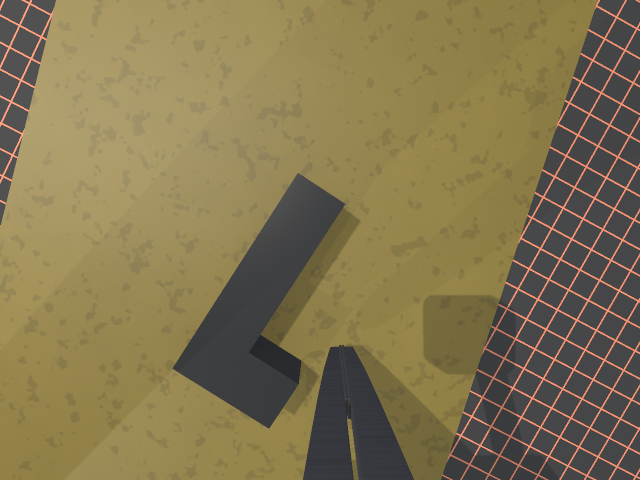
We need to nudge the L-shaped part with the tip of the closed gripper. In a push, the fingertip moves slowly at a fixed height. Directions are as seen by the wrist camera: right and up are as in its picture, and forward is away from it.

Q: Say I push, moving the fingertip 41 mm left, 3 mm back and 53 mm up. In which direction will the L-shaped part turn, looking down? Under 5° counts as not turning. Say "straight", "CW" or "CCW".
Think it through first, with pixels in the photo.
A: The push goes from (341, 353) to (256, 244).
In the photo, it goes mostly up.
The center of mass is at (262, 301).
The push's line passes right of the center of mass.
Pushing up, right of the center of mass, turns it counterclockwise.
Answer: CCW

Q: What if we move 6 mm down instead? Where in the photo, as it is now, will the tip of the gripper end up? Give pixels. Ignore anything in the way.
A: (341, 365)
